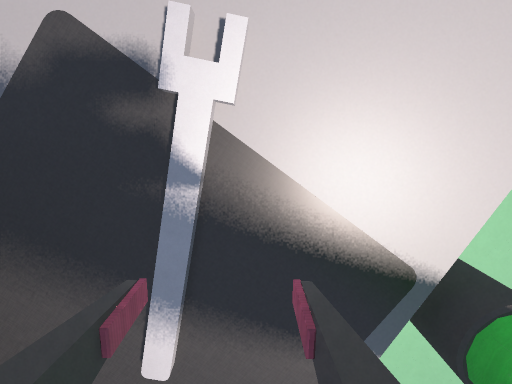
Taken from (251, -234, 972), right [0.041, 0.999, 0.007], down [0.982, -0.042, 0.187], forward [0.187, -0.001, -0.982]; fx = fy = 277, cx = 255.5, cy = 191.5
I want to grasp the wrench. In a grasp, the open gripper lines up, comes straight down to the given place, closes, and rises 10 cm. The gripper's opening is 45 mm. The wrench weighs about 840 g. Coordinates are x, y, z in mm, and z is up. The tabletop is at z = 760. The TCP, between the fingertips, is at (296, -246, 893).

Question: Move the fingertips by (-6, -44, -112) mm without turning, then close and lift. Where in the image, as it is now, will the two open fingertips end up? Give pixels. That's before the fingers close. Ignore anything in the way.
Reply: (143, 199) and (207, 200)

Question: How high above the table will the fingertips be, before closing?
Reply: 21 mm

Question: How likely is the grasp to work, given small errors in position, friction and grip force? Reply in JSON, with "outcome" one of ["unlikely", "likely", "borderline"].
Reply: {"outcome": "unlikely"}

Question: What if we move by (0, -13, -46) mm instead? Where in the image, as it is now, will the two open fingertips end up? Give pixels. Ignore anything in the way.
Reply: (156, 239) and (251, 239)
